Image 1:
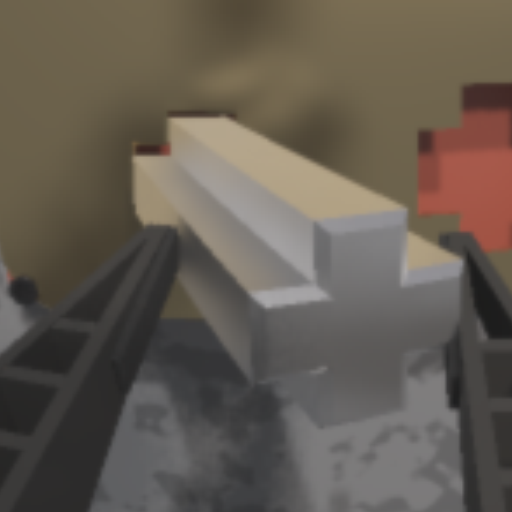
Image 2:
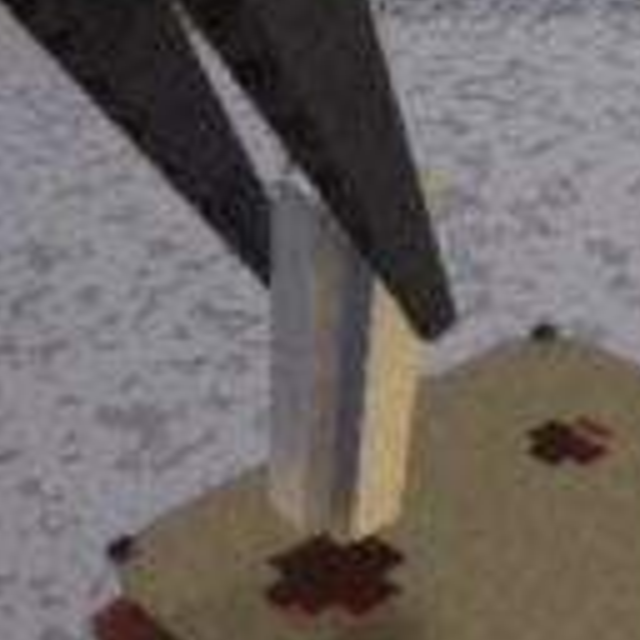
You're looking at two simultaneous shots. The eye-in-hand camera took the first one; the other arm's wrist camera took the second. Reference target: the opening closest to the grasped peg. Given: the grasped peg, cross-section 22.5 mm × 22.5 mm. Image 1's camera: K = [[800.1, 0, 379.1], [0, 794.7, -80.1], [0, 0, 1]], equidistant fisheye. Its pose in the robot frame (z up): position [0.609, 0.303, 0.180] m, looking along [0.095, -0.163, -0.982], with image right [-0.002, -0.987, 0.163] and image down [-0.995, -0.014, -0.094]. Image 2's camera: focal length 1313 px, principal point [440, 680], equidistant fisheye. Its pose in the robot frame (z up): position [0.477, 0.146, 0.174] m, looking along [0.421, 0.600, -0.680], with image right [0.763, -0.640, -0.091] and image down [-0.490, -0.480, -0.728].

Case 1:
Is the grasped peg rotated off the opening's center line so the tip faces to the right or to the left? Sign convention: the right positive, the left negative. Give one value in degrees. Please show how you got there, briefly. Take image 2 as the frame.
Tip at [336, 493]
50 mm back along its center line: [351, 271]
If it were straight, that would be at [293, 237]
The difference has a component of 49.2 px to the right
At about 6.52 px/mm, that's 49.2 / 6.52 = 7.5 mm
Its tail end leans asin(7.5 / 50) = 9° that way, so its tip points to the left
Answer: -9

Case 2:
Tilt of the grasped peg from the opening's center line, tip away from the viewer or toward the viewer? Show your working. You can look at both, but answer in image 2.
If it were straight, the grasped peg would be seen about 56° from end-on
It's seen about 42° from end-on
Its tail end leans 56 - 42 = 14° toward the viewer, so its tip points away from the viewer
Answer: Away

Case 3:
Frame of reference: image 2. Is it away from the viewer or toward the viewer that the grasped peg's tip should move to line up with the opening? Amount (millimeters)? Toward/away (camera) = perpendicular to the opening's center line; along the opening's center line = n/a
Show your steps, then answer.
Image 2: tip at [336, 493], opening at [334, 574]
Image 1: tip at [196, 179], opening at [202, 177]
Let g be the gap along the axis, d the offset away from image 2's camera, and s the offset to the right in image 2
s ≈ 3.0 mm
In image 2 it looks 14.0 mm out along the axis: 0.79 g + 0.61 d = 14.0
In image 1 it looks -0.8 mm across the axis (right is positive): -0.96 d + 0.28 s = -0.8
Solving: g = 16.4 mm, d = 1.7 mm
Answer: Toward, 1.7 mm
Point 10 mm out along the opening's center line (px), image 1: [199, 190]
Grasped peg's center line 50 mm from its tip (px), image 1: [297, 268]
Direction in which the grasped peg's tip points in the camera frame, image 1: [-0.44, 0.09, 0.89]
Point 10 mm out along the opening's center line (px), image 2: [326, 531]
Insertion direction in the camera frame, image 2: [0.09, 0.73, 0.68]
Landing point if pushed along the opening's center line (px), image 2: [349, 566]
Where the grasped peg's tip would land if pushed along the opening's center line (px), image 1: [202, 160]

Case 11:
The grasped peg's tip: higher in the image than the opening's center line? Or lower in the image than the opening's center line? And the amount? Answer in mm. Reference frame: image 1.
Higher, 3.5 mm

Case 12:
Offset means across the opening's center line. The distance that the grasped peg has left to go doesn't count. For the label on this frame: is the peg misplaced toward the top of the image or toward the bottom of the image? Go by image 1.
Top
